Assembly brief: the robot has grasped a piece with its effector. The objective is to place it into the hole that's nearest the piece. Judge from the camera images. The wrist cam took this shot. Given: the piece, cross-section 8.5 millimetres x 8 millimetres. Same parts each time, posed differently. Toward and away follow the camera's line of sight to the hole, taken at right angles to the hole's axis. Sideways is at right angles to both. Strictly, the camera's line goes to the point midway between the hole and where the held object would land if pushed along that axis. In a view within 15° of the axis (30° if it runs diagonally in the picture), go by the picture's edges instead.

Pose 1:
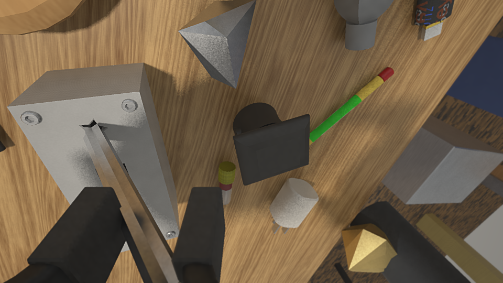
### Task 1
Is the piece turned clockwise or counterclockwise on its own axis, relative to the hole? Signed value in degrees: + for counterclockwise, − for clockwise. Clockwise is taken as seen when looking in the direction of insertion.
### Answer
-20
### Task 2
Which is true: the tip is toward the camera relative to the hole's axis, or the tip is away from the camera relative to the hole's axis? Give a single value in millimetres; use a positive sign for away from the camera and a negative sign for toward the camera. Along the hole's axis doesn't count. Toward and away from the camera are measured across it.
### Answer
0
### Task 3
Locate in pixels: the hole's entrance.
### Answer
(93,129)
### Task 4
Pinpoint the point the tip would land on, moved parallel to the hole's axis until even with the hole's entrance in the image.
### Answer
(93,129)

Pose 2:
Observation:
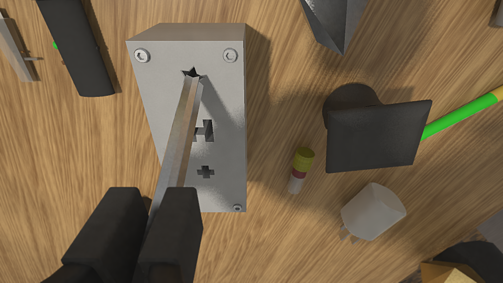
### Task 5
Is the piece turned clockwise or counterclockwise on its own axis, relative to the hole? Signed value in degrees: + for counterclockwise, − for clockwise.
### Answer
-27
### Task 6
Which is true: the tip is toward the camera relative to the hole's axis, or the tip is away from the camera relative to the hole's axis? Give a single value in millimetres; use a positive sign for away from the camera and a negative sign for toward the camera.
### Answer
-1
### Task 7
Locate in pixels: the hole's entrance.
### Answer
(191,77)
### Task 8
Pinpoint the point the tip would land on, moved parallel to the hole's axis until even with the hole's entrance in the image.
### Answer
(195,77)
